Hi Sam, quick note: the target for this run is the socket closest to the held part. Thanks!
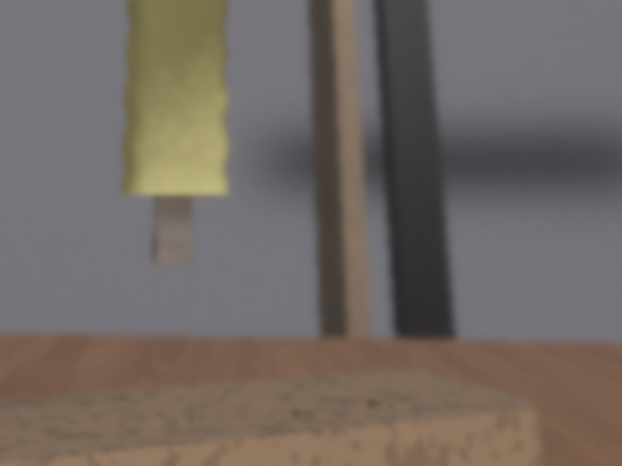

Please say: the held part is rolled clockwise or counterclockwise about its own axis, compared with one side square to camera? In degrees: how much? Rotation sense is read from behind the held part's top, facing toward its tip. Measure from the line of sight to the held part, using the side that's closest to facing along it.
Hard to tell from this view: probably between 8 deg clockwise and 32 deg counterclockwise. A closer look or another angle would help.

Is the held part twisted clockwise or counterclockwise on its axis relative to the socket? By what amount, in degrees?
Hard to tell from this view: probably between 17 deg clockwise and 23 deg counterclockwise. I'd look again from closer, or from another side.

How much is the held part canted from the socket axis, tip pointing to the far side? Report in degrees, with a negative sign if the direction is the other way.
0

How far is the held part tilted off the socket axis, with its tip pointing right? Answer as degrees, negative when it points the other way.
0

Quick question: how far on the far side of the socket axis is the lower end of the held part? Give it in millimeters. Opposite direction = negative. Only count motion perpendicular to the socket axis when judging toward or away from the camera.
0.0
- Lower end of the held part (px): (172, 263)
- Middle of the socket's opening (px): (170, 422)
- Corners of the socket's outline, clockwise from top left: (145, 421), (188, 418), (195, 422), (151, 426)
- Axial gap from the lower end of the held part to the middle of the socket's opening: 15.0 mm
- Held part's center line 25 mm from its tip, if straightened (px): (177, 35)
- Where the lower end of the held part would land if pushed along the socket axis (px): (169, 422)
